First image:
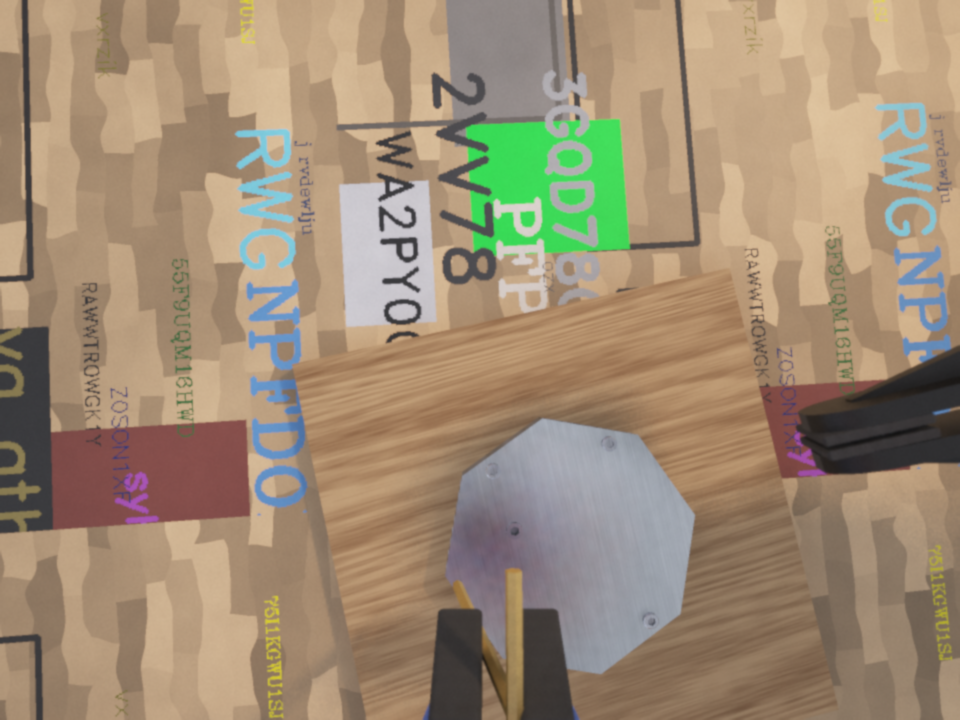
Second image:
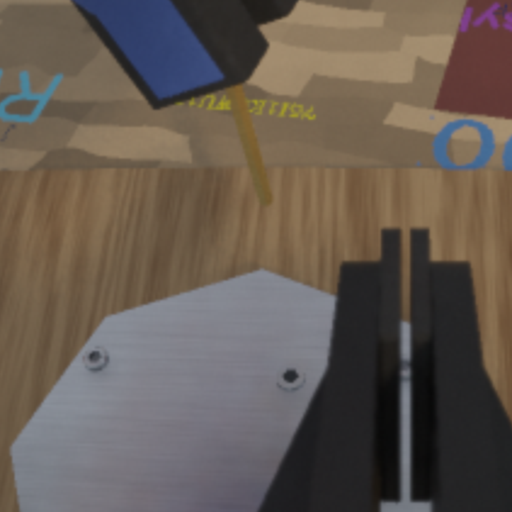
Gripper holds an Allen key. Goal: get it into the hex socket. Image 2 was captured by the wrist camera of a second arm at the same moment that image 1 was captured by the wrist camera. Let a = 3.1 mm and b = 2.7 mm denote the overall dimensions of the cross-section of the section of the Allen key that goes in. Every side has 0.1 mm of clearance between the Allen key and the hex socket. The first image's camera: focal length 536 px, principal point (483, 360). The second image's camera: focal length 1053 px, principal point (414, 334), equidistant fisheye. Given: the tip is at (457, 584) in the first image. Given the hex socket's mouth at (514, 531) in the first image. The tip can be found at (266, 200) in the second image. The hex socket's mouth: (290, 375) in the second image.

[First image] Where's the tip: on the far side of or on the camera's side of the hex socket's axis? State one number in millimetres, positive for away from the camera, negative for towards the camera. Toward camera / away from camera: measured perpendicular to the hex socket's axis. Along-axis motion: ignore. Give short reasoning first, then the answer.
The first image: tip at (457, 584), hex socket at (514, 531)
The second image: tip at (266, 200), hex socket at (290, 375)
Let g be the gap along the axis, d the offset away from the first image's camera, and s the offset to the right in the first image
s ≈ -21.2 mm
In the first image it looks 8.6 mm out along the axis: 0.27 g + 0.94 d + 0.19 s = 8.6
In the second image it looks 33.4 mm out along the axis: 0.56 g + 0.31 d - 0.77 s = 33.4
Solving: g = 27.4 mm, d = 5.6 mm
Answer: 5.6
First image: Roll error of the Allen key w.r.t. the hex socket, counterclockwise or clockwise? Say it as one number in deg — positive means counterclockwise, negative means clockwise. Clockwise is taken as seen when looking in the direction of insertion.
-13
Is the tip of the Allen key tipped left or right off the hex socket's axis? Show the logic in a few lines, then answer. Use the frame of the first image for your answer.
Tip at (457, 584)
50 mm back along its center line: (491, 661)
If it were straight, that would be at (454, 672)
The difference has a component of 37.6 px right
At about 4.77 px/mm, that's 37.6 / 4.77 = 7.9 mm
Its tail end leans asin(7.9 / 50) = 9° that way, so its tip points left
Answer: Left
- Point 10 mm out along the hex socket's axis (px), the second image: (283, 347)
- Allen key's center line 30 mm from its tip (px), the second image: (237, 101)
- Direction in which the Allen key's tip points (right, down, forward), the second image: [0.04, 0.44, 0.90]
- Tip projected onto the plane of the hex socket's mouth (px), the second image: (284, 289)
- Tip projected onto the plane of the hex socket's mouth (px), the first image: (458, 556)
